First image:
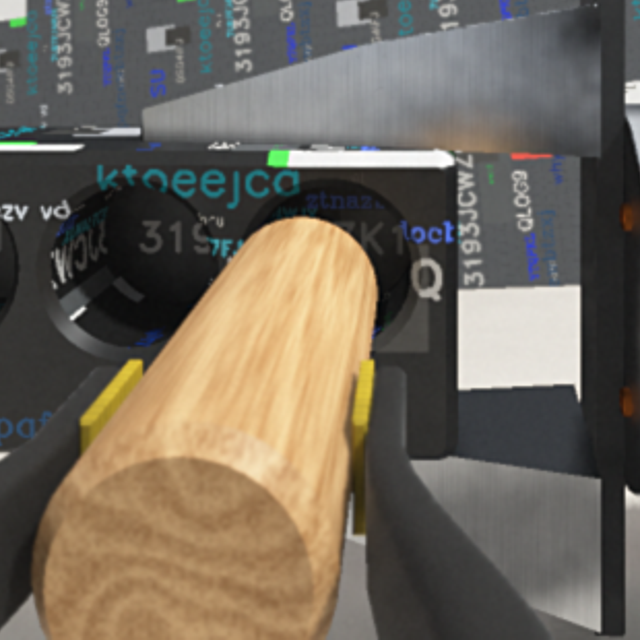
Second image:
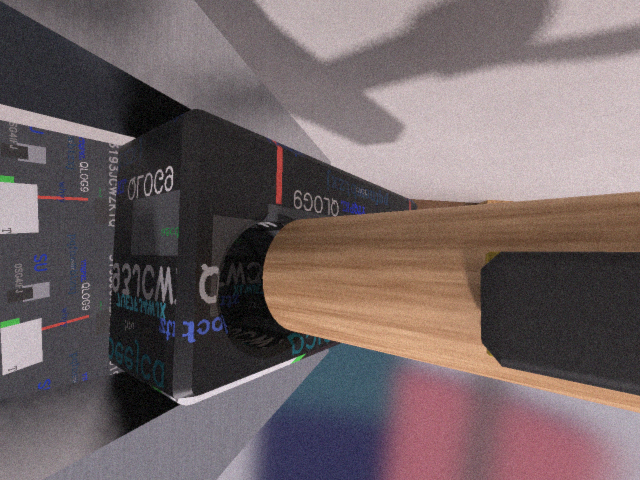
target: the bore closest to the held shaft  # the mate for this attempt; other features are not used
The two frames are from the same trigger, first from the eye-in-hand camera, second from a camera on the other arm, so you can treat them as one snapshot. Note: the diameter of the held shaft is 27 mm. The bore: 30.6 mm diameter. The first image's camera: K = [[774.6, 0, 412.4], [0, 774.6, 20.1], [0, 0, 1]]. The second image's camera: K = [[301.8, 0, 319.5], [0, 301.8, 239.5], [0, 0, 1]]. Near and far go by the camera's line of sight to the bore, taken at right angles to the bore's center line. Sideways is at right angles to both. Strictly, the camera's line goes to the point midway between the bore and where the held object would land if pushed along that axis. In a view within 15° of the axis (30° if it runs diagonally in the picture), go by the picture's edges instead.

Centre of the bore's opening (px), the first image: [328, 271]
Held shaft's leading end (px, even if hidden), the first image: [302, 289]
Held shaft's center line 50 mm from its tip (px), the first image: [240, 440]
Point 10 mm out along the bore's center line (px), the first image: [320, 290]
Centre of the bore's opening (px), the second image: [277, 283]
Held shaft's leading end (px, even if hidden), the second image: [299, 274]
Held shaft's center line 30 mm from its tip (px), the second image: [418, 282]
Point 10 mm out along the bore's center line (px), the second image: [310, 286]
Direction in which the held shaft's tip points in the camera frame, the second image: [-0.78, 0.02, 0.63]
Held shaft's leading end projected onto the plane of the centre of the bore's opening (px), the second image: [290, 273]
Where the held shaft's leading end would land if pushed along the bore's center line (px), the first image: [305, 283]
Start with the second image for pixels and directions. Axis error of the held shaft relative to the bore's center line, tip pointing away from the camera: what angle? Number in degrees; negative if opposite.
2
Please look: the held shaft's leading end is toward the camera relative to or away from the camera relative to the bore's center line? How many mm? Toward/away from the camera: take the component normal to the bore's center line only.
Away, 4.0 mm
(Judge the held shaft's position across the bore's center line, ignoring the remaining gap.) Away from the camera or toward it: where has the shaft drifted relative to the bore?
Away from it
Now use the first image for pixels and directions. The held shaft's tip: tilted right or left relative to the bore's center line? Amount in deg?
Left, 1 degree
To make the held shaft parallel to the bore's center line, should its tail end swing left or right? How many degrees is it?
Left, 1 degree
